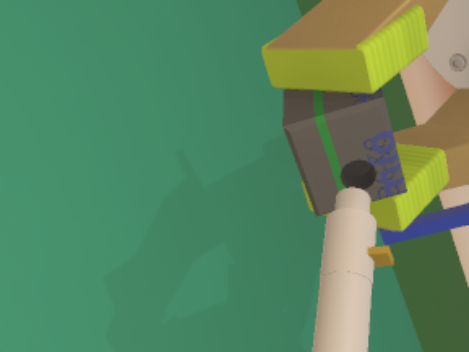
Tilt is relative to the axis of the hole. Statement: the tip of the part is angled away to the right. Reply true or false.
true
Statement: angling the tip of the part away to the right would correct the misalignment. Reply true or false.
false
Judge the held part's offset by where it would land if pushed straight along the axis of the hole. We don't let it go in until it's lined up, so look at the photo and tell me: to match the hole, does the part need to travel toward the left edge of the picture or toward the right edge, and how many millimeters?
Toward the right edge, 1.4 mm
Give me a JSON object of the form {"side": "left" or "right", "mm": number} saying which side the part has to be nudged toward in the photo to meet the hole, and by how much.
{"side": "right", "mm": 1.4}
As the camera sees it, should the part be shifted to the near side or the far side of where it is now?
the far side
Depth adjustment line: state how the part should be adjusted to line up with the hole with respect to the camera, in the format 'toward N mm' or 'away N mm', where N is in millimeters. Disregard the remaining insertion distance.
away 1.1 mm
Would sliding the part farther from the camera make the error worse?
No
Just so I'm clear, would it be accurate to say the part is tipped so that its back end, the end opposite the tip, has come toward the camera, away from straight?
No
